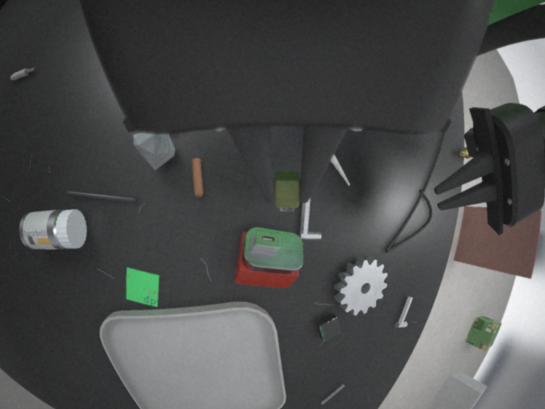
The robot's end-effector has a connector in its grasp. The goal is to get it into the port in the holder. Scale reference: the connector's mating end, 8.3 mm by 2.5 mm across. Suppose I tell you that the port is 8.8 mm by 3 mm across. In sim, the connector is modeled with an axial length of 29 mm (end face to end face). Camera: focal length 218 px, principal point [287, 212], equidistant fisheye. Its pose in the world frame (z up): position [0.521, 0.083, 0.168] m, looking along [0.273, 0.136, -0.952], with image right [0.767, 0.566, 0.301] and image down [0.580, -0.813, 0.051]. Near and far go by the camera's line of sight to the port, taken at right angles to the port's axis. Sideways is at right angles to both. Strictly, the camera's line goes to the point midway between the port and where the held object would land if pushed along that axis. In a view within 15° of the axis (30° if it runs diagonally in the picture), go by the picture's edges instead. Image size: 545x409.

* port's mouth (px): [268, 238]
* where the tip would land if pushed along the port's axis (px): [272, 232]
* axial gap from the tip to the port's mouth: 29 mm
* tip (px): [287, 209]
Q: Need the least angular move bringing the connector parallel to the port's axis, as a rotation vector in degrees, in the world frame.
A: [-7, 15, -11]
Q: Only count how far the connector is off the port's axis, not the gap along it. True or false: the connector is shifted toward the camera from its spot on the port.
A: False
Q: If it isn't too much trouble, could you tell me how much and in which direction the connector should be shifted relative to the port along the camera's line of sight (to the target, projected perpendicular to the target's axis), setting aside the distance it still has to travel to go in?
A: 6 mm toward the camera
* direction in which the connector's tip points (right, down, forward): [0.00, 0.53, 0.85]
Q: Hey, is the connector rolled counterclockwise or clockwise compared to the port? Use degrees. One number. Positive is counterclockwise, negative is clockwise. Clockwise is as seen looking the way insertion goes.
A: -1.0
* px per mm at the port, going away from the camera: 1.3
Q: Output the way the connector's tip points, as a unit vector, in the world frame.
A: [0.54, -0.32, -0.78]
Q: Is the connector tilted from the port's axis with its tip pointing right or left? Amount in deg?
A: 17.7° right
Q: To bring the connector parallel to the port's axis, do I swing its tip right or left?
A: left
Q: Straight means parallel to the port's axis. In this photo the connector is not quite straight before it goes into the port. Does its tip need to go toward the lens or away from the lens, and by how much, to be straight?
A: Toward the lens, 10.4°
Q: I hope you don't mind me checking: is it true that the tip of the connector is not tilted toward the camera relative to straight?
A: Yes
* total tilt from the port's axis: 20.5°
